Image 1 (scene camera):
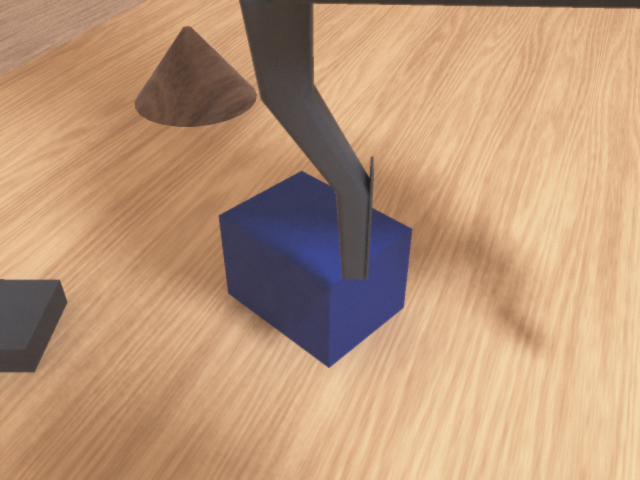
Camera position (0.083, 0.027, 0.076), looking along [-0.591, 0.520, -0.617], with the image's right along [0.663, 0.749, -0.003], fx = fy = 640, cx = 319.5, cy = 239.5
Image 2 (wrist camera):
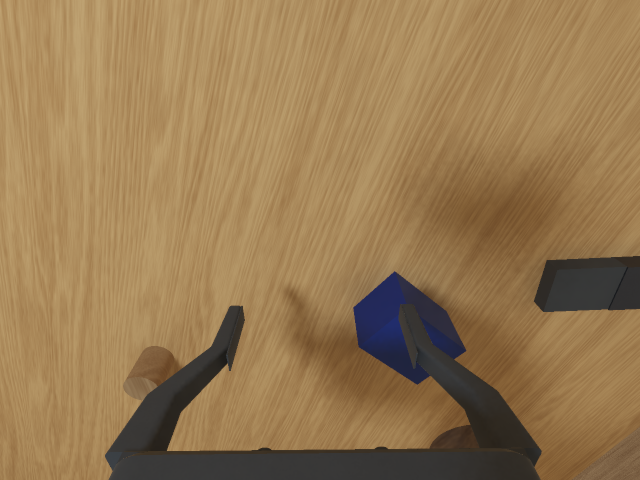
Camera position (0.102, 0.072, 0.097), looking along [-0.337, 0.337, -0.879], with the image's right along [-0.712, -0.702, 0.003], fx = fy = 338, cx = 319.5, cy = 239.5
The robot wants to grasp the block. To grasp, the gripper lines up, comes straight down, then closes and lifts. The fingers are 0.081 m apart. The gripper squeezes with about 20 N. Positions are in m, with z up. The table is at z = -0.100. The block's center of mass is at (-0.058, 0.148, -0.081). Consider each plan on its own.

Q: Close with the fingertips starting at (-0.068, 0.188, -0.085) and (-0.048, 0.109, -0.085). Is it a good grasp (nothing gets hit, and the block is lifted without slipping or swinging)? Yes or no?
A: Yes

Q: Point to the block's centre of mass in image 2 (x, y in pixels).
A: (405, 327)

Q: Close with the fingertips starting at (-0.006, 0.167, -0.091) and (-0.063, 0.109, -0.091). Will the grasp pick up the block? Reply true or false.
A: false

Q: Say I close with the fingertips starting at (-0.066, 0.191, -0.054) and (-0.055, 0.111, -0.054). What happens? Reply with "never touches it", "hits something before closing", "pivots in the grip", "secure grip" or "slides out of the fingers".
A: never touches it

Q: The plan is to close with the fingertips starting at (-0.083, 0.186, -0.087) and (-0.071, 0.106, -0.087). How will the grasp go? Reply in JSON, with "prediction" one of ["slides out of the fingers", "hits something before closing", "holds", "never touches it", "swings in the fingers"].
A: {"prediction": "holds"}

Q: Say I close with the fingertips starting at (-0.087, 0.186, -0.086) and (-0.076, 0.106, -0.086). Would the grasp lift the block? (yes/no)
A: yes

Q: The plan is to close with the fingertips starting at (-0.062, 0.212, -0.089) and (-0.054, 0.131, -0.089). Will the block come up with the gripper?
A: No

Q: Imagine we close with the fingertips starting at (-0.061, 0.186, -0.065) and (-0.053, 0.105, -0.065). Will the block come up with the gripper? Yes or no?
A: Yes

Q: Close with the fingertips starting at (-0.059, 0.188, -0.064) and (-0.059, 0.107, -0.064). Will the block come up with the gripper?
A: Yes

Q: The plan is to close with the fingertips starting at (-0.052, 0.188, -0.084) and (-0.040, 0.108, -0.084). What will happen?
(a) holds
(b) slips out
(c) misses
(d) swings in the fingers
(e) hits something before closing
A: a
